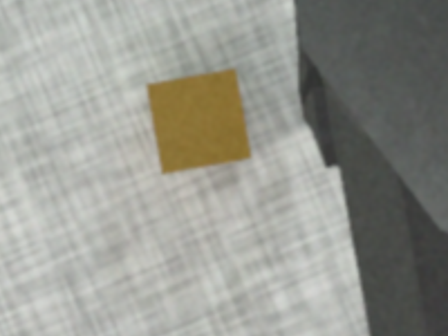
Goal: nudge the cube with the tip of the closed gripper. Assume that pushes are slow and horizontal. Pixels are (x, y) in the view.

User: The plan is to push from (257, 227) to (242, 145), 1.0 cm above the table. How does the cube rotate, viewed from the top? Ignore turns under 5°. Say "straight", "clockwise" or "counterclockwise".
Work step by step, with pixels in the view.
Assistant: In the view, it goes mostly up.
The center of mass is at (197, 123).
The push's line passes right of the center of mass.
Pushing up, right of the center of mass, turns it counterclockwise.
Answer: counterclockwise
